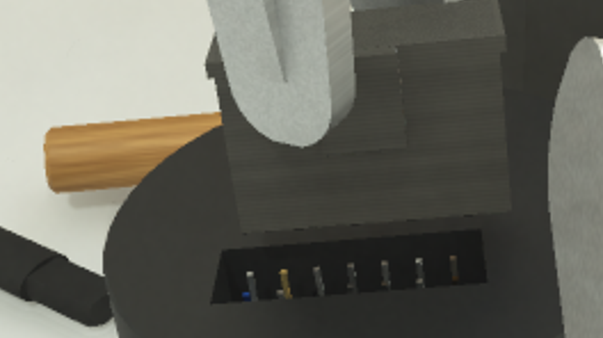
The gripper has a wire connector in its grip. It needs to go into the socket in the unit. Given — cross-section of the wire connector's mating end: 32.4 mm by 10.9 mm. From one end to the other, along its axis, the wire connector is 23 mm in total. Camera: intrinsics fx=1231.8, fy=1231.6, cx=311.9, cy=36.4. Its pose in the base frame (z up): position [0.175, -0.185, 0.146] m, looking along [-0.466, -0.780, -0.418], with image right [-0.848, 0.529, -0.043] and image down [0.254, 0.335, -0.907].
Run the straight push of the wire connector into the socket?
Not yet. Shift the wire connector 4.4 mm to the left and 5.8 mm toward the viewer. Then push it straight in.

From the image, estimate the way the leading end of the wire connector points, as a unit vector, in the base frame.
[-0.06, 0.07, -1.00]

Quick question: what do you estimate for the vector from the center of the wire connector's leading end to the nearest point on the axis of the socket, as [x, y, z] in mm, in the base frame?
[6.7, 2.9, -0.4]

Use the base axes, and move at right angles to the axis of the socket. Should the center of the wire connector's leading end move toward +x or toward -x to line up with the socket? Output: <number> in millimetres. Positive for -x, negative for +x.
-6.7

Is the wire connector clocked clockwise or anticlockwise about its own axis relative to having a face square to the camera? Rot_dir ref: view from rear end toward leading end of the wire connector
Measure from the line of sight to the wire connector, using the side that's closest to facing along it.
Clockwise

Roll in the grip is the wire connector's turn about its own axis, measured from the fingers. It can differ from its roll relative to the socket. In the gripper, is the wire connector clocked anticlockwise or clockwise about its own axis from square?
Anticlockwise

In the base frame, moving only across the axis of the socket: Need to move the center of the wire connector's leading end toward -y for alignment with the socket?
No

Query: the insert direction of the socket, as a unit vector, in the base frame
[-0.08, 0.05, -1.00]
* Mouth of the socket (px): x=348, y=265
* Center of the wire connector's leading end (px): x=375, y=200
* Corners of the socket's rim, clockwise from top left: x=221, y=249, x=481, y=228, x=487, y=283, x=210, y=304
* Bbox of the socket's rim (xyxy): [210, 228, 487, 304]
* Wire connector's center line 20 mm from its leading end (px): x=357, y=54
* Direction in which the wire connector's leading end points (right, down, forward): [0.13, 0.91, 0.39]
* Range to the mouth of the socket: 15.2 cm
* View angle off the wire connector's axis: 59°
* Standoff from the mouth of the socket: 5.0 mm
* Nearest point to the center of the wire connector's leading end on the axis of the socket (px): x=343, y=231
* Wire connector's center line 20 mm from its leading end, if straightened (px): x=356, y=55
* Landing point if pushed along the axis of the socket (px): x=380, y=234
